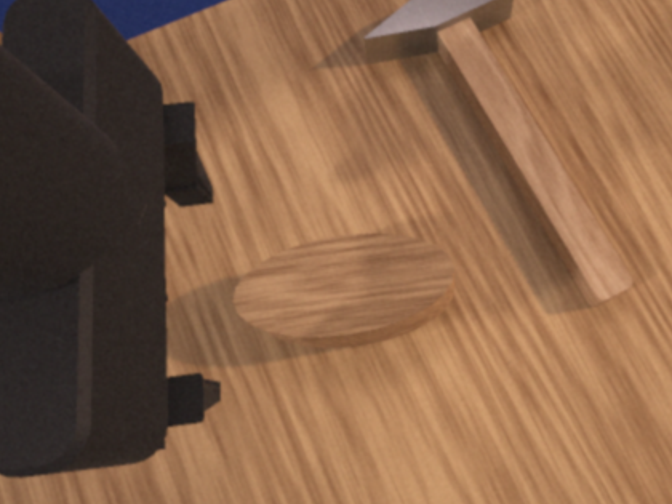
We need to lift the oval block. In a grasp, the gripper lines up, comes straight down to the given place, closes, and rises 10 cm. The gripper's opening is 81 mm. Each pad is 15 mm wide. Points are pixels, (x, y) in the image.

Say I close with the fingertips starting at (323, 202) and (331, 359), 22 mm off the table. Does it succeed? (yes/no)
yes
